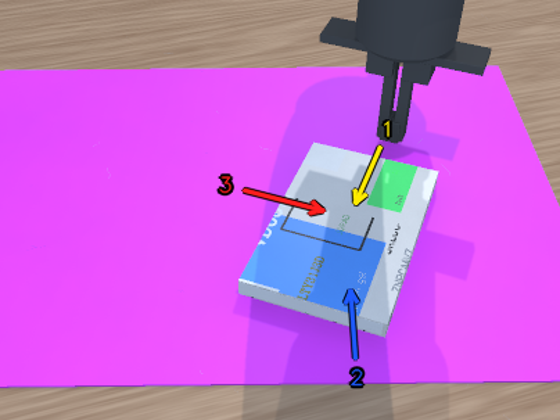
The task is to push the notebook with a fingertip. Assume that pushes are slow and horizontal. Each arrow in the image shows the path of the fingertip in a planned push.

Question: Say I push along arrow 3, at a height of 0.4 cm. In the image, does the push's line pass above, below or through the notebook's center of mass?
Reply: Above it

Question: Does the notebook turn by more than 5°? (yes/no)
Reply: yes
